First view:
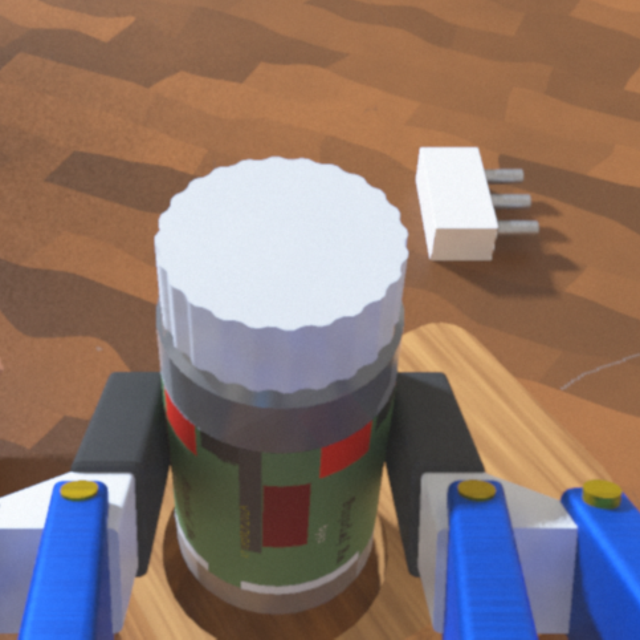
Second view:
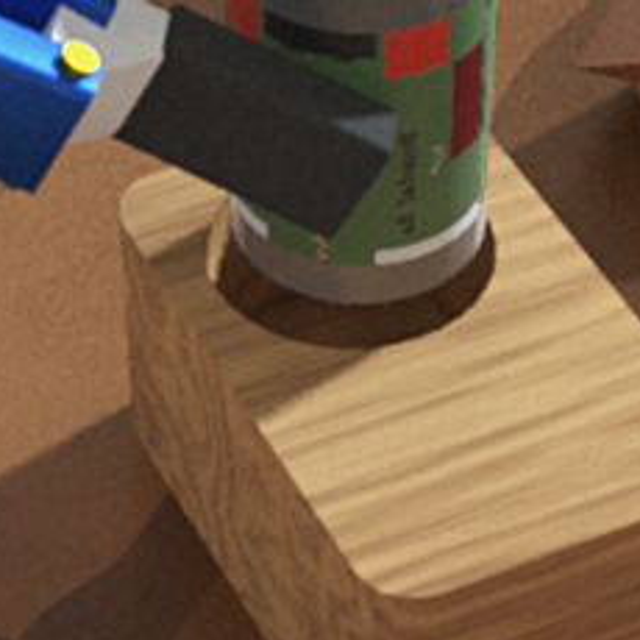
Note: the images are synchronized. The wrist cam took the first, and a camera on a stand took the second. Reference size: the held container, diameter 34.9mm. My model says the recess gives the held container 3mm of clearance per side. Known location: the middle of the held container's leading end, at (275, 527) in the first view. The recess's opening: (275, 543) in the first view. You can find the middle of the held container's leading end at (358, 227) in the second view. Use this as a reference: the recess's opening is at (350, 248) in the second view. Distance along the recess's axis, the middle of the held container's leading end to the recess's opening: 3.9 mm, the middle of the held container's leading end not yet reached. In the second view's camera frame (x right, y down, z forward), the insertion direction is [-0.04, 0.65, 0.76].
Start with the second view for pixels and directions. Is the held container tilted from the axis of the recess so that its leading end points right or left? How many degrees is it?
0 deg
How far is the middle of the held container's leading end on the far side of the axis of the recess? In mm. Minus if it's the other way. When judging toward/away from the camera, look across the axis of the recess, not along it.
0
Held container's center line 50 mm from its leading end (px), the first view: (279, 341)
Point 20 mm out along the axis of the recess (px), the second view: (351, 136)
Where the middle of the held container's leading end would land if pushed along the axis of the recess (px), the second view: (358, 248)
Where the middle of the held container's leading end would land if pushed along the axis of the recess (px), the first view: (275, 538)
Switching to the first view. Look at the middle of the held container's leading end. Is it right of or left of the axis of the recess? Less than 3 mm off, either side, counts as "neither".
neither
